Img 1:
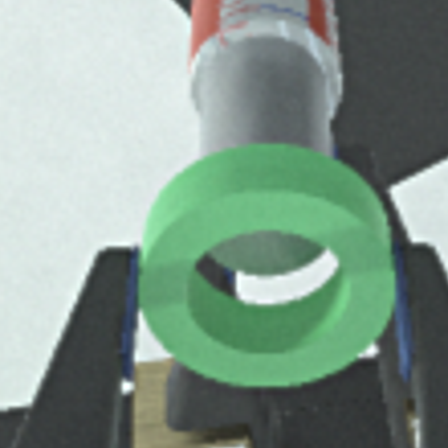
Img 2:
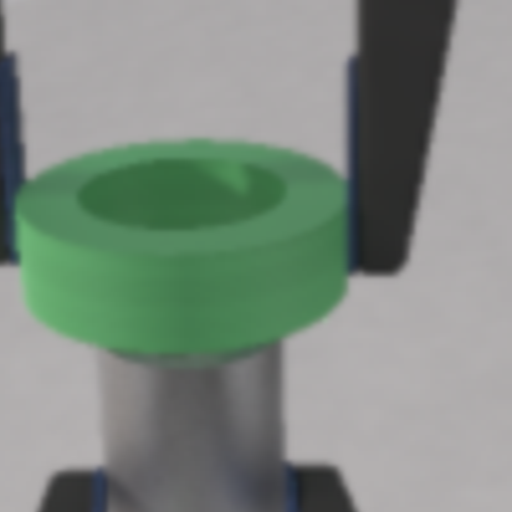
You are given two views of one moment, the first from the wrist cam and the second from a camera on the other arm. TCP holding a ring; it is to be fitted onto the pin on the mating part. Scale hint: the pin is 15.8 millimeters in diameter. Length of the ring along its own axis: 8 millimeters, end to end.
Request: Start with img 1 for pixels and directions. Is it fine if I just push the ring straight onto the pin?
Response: Yes. It's lined up and straight, so guide it straight on.
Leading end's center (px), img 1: (266, 244)
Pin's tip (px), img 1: (266, 221)
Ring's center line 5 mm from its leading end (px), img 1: (266, 274)
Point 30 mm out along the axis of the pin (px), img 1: (268, 419)
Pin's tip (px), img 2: (188, 327)
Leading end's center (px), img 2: (185, 286)
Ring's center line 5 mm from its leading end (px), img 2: (183, 229)
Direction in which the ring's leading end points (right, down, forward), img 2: [0.05, 0.90, 0.43]
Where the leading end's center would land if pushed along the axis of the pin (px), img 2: (187, 327)
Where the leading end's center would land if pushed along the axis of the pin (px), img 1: (265, 222)
